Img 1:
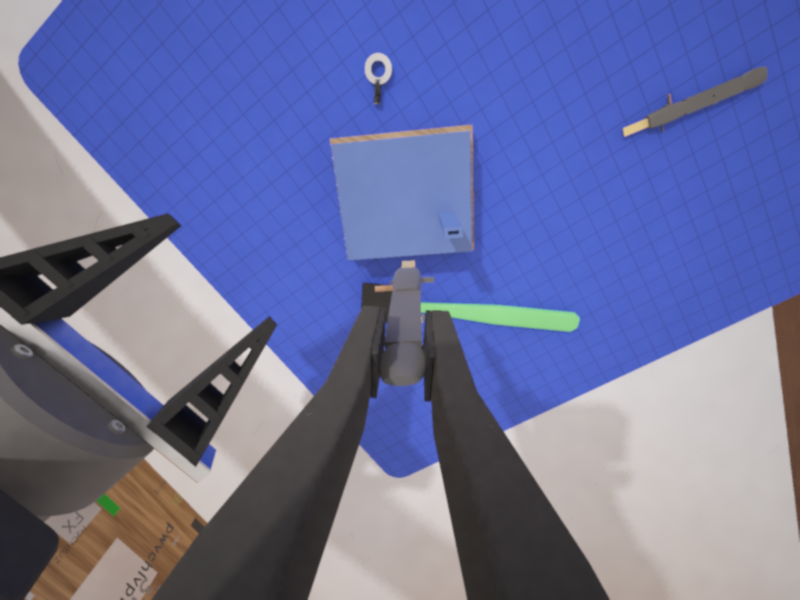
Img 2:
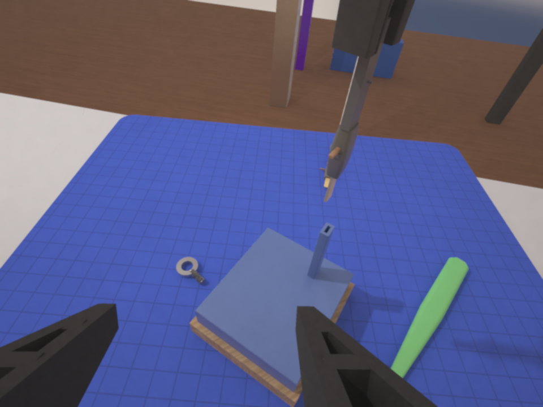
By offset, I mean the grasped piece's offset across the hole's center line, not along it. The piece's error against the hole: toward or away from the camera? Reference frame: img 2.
Toward
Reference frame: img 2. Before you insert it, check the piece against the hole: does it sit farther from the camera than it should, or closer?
Closer
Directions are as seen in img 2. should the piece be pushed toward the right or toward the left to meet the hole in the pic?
toward the right
